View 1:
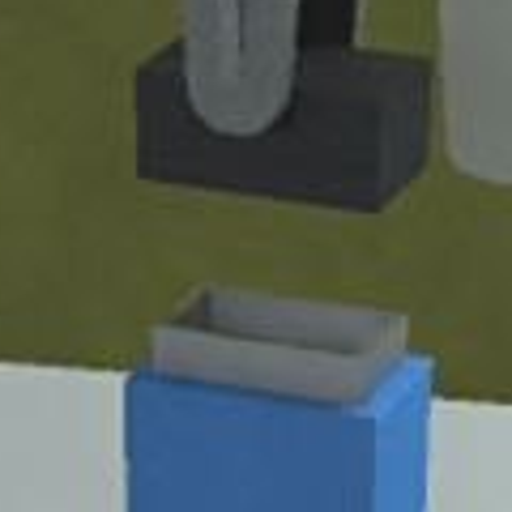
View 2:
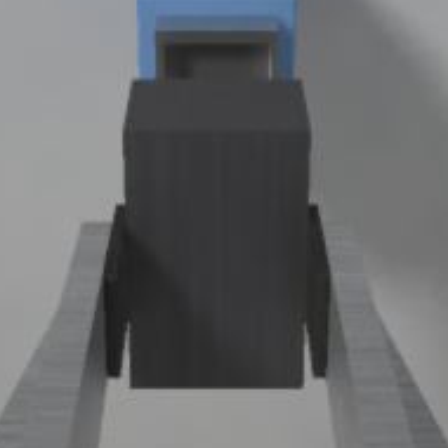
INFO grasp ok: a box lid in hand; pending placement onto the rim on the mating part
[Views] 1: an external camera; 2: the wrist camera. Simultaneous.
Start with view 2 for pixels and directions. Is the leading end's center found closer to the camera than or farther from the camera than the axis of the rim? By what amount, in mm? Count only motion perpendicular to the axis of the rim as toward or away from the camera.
0.0 mm
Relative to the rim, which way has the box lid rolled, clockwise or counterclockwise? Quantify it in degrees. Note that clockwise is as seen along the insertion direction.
0°
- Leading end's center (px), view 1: (283, 173)
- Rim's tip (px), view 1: (280, 320)
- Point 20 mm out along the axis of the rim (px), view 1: (282, 205)
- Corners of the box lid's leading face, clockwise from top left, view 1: (135, 179), (195, 134), (428, 167), (377, 215)
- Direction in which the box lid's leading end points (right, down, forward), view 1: [-0.03, 0.88, 0.47]
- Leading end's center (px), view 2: (216, 200)
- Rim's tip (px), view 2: (216, 130)
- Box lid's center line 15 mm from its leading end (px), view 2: (216, 252)
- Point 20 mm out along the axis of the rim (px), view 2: (216, 184)
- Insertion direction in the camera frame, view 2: [0.00, -0.32, 0.95]
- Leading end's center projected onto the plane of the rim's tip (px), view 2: (216, 130)
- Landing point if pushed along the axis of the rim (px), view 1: (280, 320)
